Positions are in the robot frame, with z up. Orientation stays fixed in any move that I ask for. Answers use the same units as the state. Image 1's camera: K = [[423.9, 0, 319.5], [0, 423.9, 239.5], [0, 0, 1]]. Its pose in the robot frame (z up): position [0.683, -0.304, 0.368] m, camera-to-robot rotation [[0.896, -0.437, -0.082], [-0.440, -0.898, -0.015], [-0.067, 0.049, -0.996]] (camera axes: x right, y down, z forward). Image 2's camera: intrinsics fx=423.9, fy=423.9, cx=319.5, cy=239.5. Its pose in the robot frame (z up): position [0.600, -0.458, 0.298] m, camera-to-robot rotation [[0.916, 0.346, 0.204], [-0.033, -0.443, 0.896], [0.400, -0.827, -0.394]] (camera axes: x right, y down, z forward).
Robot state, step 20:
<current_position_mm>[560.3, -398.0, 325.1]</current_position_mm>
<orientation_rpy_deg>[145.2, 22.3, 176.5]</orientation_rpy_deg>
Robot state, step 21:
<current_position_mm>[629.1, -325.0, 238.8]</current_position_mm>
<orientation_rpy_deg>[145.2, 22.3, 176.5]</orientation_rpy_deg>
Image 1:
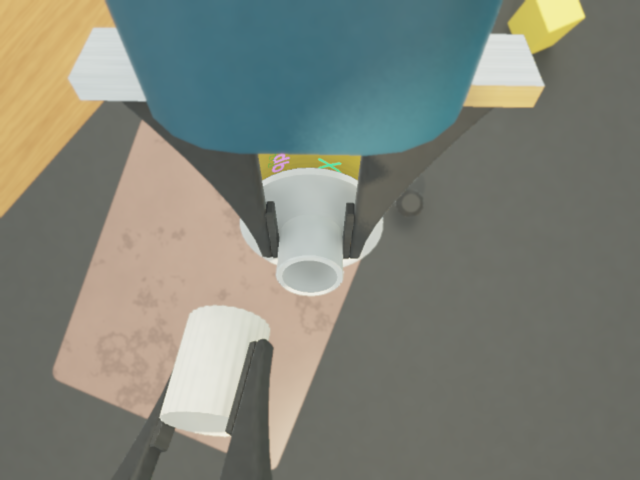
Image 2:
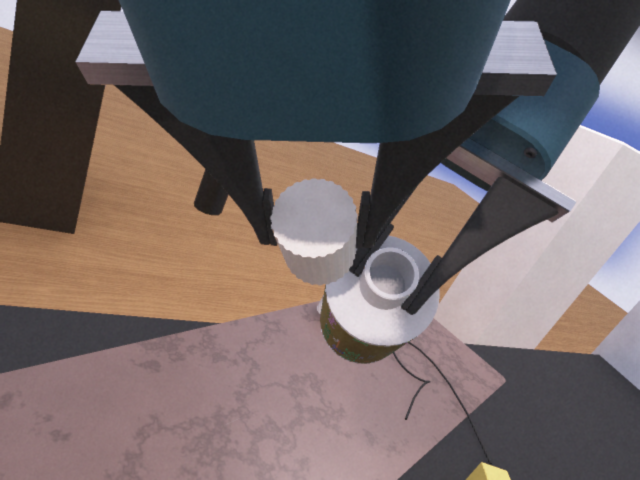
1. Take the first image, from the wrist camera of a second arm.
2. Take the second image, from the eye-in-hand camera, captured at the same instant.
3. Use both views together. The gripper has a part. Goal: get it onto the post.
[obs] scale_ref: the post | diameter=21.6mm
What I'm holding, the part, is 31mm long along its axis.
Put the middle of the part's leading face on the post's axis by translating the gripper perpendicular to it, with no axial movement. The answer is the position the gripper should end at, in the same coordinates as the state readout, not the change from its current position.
[656.9, -329.0, 246.6]
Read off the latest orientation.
[145.2, 22.3, 176.5]
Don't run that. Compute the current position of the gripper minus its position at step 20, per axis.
[68.8, 73.0, -86.3]
